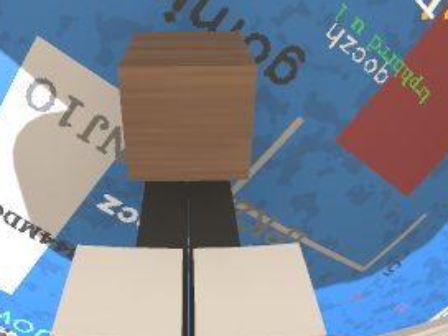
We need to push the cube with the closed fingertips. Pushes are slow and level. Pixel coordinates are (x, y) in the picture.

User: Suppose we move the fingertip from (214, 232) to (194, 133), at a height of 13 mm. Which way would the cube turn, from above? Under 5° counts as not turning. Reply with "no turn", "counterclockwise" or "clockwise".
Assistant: no turn
